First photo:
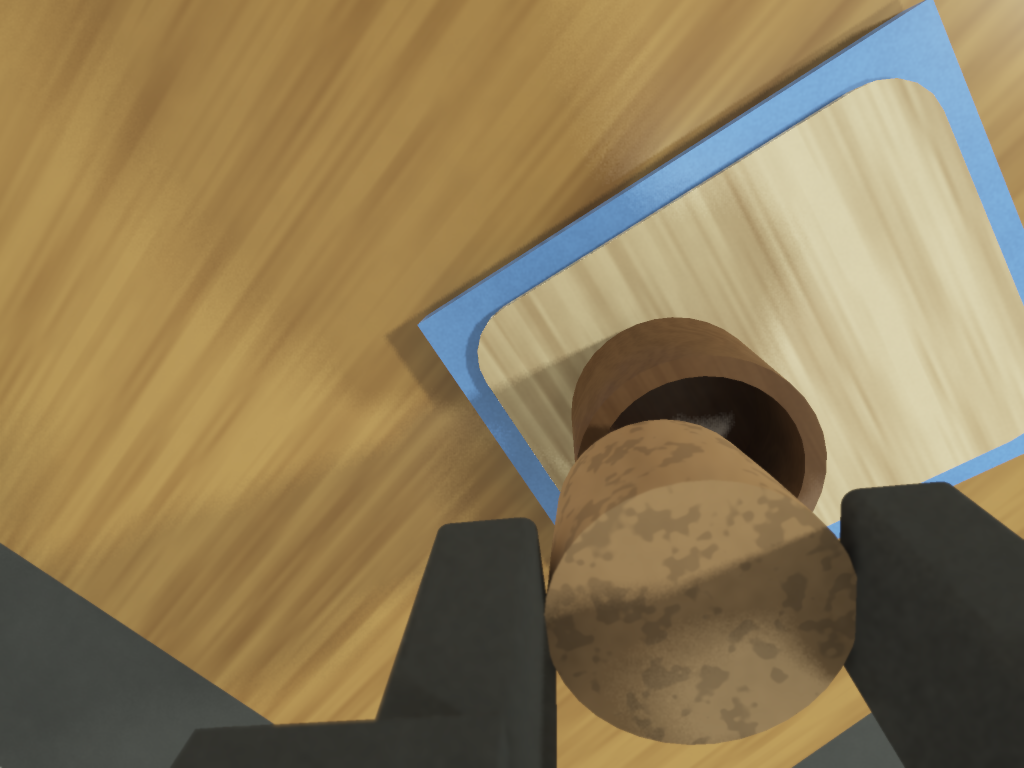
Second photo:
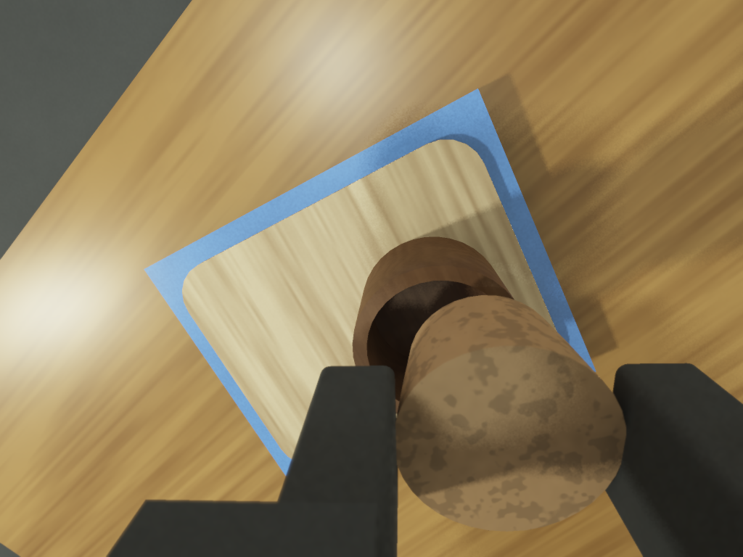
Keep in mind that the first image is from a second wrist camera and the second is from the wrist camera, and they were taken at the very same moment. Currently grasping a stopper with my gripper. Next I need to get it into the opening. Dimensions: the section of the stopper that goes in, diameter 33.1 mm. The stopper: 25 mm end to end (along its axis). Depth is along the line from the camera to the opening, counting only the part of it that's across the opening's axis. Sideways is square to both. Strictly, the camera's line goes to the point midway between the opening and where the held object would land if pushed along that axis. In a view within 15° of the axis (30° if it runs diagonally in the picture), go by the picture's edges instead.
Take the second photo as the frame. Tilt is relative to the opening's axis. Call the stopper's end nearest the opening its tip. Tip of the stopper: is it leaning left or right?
Right.
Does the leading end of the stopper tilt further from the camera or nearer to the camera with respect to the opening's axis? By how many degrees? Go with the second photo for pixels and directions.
nearer, 1°
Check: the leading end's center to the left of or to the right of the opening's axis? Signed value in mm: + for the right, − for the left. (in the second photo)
8.3
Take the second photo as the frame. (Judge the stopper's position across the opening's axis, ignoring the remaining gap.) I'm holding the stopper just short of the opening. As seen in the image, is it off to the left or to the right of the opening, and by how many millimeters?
To the right, 8.3 mm
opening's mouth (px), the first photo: (699,473)
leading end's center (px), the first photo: (658,514)
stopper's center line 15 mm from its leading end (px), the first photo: (680,571)
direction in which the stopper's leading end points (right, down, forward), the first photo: [0.04, -0.28, 0.96]
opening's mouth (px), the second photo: (439,349)
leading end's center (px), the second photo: (483,363)
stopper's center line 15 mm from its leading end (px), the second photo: (495,407)
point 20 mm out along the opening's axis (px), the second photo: (448,399)
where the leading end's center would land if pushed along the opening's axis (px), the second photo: (475,343)
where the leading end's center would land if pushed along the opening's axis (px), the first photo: (649,486)
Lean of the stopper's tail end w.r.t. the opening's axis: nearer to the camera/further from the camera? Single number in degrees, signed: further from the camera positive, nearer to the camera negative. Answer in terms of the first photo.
-1
